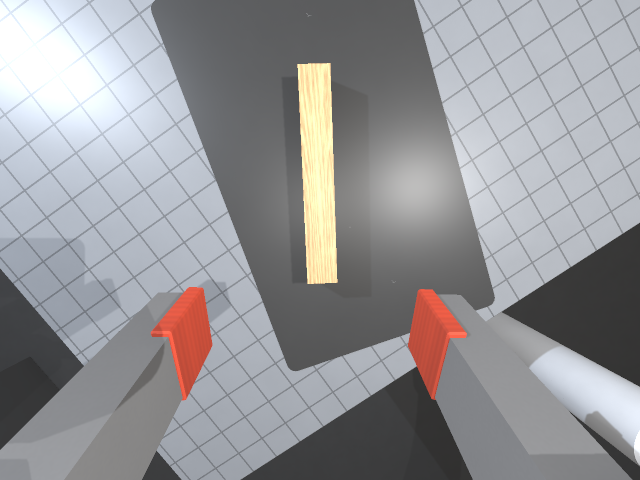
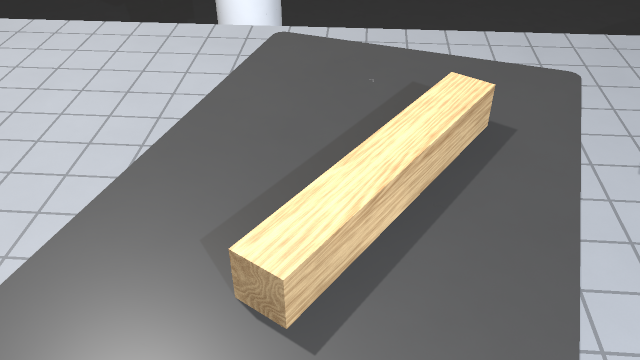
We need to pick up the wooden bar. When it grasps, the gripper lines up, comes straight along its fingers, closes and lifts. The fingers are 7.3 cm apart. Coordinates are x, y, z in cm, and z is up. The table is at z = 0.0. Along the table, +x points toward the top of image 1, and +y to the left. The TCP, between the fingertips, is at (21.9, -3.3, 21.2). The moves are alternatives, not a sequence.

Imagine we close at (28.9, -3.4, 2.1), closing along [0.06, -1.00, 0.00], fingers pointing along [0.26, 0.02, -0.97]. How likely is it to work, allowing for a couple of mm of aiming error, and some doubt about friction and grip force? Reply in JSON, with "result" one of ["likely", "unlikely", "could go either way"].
{"result": "likely"}

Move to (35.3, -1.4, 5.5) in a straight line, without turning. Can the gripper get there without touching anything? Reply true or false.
true

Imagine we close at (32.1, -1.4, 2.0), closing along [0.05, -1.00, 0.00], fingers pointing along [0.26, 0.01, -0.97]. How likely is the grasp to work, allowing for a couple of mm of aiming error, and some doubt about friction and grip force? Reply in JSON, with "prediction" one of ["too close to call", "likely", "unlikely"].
{"prediction": "unlikely"}

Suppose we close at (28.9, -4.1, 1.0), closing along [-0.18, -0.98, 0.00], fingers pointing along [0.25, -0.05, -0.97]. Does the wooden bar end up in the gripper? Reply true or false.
true

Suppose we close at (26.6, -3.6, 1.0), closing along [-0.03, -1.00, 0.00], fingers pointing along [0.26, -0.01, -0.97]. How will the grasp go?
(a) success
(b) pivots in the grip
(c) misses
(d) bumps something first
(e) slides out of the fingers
a

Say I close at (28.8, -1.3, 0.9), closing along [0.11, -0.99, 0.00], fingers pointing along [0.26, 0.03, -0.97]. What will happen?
A finger hits the wooden bar on the way in.

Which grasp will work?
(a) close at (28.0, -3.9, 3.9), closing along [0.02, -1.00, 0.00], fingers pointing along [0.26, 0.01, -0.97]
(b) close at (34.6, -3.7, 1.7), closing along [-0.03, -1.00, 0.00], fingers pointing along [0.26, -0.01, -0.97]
(b)
